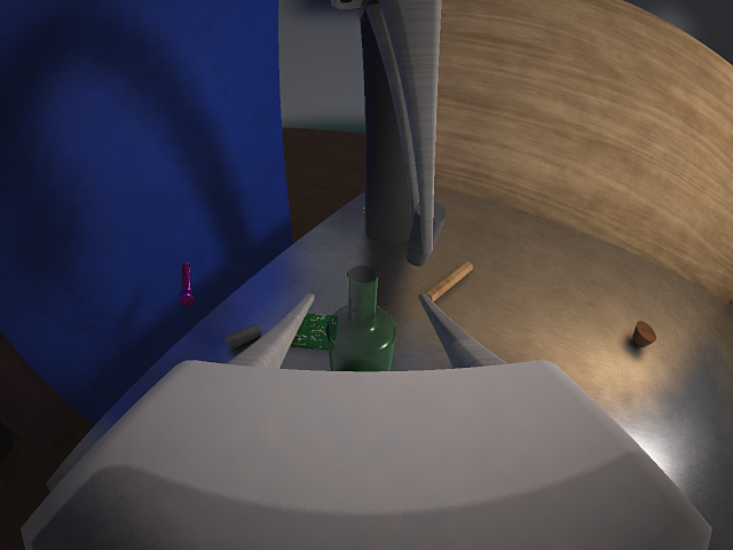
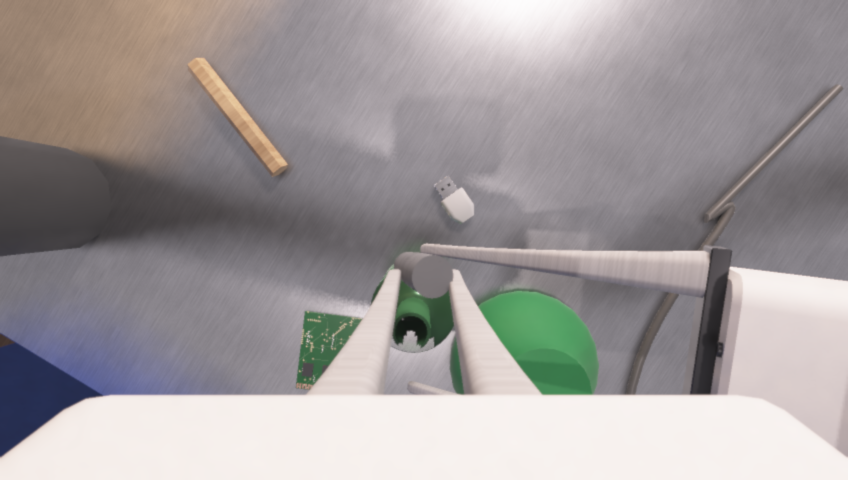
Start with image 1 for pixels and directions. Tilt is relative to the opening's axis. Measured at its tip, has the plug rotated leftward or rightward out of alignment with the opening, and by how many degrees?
Leftward, 4°
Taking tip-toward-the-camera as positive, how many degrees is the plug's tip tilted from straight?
-15 degrees
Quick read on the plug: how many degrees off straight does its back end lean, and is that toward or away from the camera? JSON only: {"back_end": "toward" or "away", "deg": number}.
{"back_end": "toward", "deg": 15}
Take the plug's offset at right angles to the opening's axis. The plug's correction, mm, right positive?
-29 mm
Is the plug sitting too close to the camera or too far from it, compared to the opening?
Too far
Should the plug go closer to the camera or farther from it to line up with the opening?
Closer
